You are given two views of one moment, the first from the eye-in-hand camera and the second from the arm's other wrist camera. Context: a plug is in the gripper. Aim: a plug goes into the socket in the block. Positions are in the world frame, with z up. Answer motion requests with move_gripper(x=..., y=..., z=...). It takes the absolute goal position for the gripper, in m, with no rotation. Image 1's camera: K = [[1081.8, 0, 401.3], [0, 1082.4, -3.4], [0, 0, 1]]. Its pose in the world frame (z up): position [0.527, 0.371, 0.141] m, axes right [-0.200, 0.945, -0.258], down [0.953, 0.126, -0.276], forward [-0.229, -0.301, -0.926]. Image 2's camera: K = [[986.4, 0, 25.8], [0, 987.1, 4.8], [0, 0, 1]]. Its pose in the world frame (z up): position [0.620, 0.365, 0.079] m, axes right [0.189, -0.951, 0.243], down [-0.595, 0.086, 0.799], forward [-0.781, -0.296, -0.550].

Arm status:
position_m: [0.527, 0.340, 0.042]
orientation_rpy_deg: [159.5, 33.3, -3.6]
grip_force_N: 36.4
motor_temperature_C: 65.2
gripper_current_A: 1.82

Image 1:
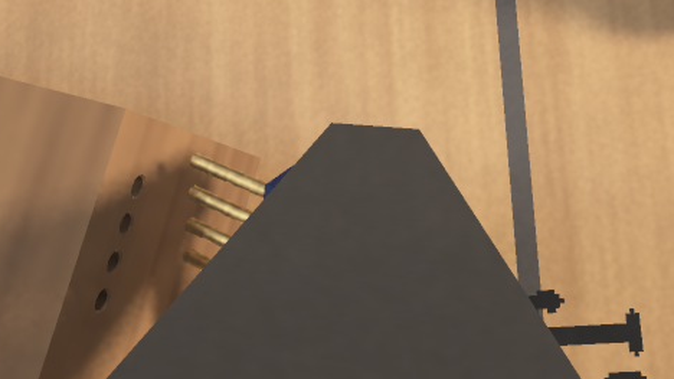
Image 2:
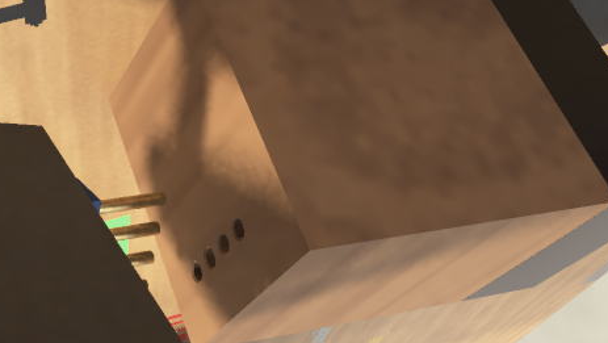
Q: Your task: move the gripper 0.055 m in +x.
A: move_gripper(x=0.582, y=0.340, z=0.042)

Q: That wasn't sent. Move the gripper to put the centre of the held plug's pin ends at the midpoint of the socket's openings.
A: move_gripper(x=0.531, y=0.336, z=0.046)
